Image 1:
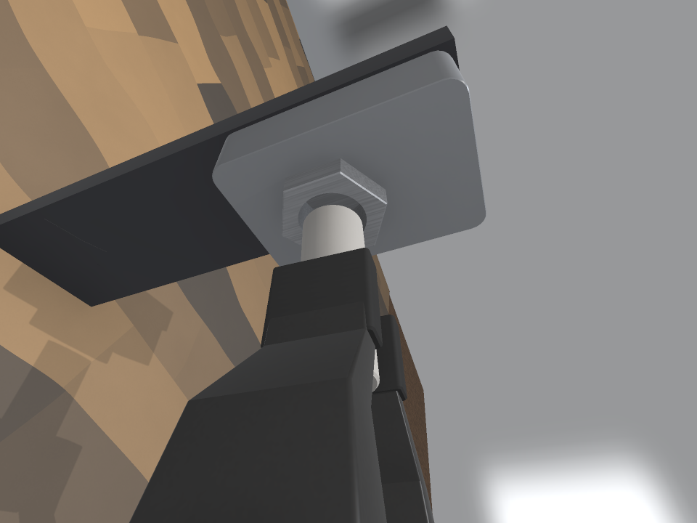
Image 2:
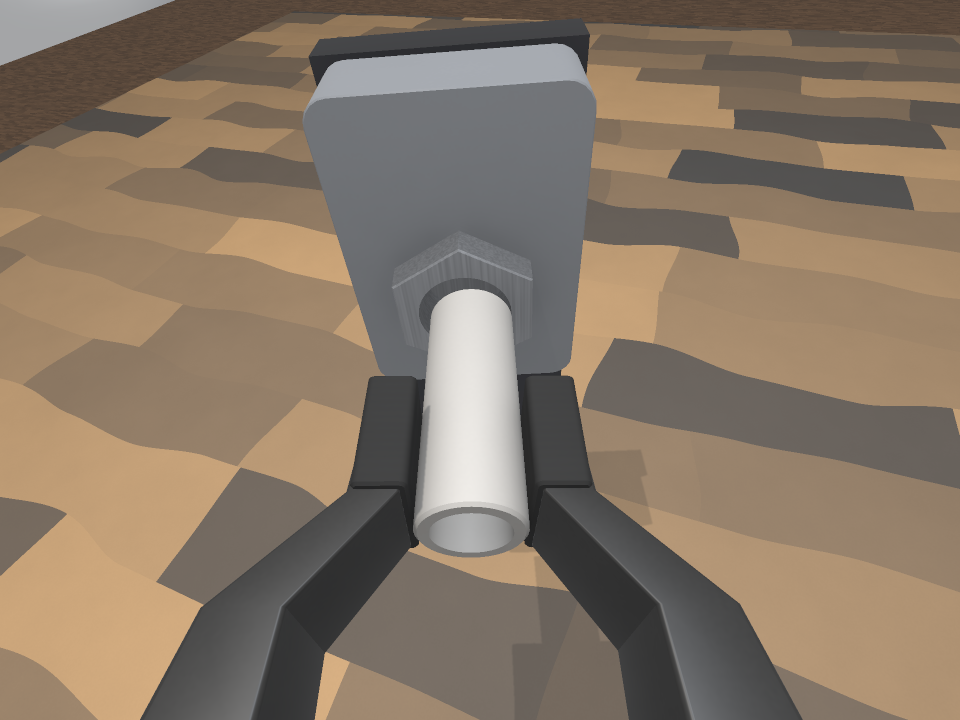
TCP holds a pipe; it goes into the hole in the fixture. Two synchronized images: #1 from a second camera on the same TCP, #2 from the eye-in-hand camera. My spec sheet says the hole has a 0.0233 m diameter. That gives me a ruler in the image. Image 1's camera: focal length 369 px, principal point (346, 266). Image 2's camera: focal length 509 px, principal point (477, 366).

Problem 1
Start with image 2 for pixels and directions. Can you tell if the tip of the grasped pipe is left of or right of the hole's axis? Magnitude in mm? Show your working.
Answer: Leading end at (471, 321), hole at (465, 314)
Gap along the axis ≈ 2.2 mm
Pushed straight in, it lands at (471, 315)
Its miss has a component of 6.2 px right
Scale that way ≈ 3.97 px/mm
Offset = 6.2 / 3.97 = 1.6 mm
Answer: Right, 1.6 mm
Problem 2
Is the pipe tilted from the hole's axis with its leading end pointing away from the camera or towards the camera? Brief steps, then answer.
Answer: If it were straight, the pipe would be seen about 43° from end-on
It's seen about 41° from end-on
Its tail end leans 43 - 41 = 2° towards the camera, so its leading end points away from the camera
Answer: Away
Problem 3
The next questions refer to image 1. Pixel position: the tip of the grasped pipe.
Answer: (332, 228)
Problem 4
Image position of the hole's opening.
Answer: (332, 220)
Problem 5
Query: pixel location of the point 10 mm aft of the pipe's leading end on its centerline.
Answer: (333, 249)
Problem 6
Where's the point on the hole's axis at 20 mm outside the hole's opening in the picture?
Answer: (331, 264)
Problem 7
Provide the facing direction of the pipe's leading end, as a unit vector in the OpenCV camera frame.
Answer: [-0.04, -0.73, 0.68]
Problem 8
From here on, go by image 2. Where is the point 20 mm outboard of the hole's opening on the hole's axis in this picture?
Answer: (464, 374)
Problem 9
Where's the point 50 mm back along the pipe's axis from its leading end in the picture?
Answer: (471, 503)
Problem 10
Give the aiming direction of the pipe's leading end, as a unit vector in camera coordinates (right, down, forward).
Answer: [-0.01, -0.72, 0.70]
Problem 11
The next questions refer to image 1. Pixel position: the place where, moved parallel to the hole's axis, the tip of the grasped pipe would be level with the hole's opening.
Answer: (332, 224)
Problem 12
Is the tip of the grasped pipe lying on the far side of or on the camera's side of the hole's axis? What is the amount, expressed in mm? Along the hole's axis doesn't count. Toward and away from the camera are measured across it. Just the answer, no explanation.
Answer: Far side, 1.6 mm
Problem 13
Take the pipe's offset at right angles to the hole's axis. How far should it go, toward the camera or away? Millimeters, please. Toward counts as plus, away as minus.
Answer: +1.6 mm
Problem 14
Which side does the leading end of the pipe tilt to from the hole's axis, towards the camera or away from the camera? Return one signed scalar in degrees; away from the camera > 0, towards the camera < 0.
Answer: +1
